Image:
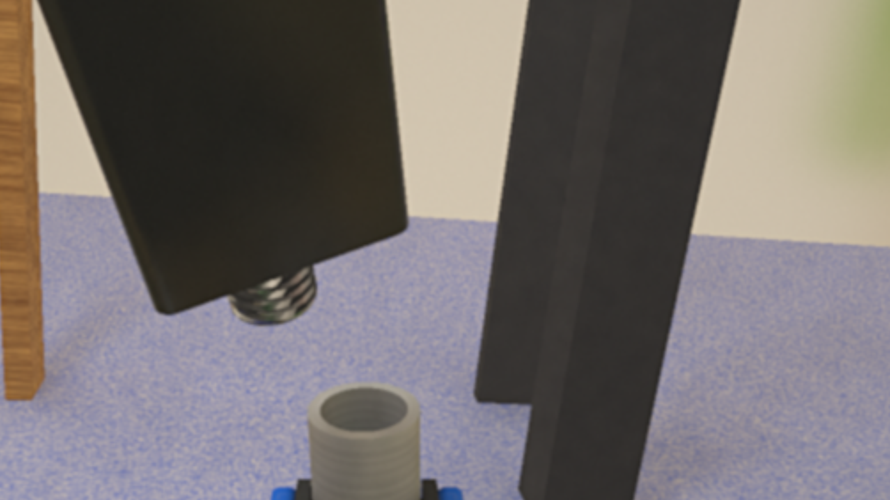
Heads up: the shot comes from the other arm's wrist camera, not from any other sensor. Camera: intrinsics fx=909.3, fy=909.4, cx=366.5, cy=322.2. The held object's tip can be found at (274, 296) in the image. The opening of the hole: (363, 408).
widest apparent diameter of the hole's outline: 88 px
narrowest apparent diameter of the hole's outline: 44 px
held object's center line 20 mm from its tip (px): (235, 140)
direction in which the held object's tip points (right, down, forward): [0.11, 0.71, 0.70]
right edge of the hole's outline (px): (407, 406)
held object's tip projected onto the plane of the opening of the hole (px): (283, 427)

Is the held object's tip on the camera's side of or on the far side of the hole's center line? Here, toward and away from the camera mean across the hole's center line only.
camera's side
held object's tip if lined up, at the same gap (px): (360, 281)
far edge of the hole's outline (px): (361, 387)
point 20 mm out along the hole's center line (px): (359, 251)

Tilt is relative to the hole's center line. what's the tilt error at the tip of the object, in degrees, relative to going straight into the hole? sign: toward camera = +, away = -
-19°

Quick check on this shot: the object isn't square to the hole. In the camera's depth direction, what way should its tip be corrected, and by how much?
Toward the camera, 19°
